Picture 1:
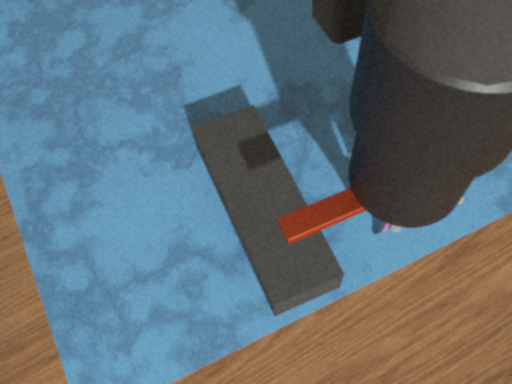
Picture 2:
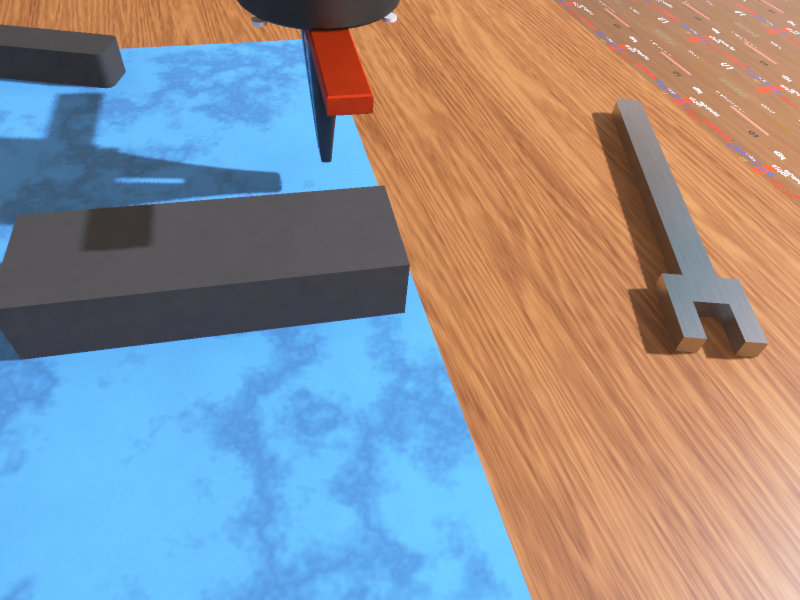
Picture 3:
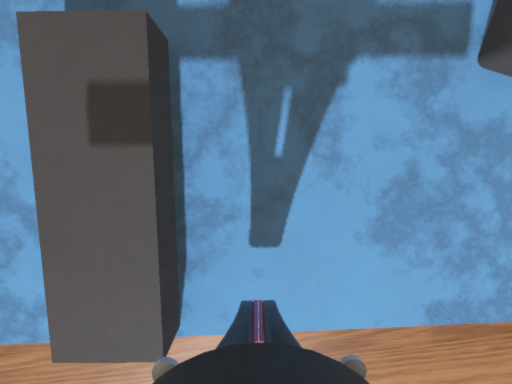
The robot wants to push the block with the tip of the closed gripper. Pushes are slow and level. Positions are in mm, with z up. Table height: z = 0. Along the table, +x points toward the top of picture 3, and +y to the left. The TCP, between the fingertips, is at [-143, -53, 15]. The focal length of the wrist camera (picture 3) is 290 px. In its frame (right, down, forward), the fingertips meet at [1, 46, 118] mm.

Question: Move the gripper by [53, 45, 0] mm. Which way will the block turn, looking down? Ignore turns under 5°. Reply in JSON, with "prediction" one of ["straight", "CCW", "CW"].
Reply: {"prediction": "CCW"}
